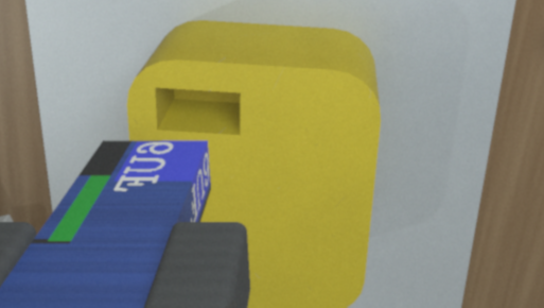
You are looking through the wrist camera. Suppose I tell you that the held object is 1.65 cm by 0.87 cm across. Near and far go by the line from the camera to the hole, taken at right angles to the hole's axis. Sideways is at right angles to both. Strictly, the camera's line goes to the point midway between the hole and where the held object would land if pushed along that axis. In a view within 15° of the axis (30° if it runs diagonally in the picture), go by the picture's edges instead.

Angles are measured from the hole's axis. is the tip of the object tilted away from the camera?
yes

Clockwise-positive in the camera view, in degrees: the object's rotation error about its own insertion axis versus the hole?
-3°

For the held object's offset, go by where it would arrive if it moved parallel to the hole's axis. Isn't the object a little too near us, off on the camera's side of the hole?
Yes

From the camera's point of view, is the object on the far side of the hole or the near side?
The near side

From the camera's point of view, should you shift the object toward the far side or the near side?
The far side
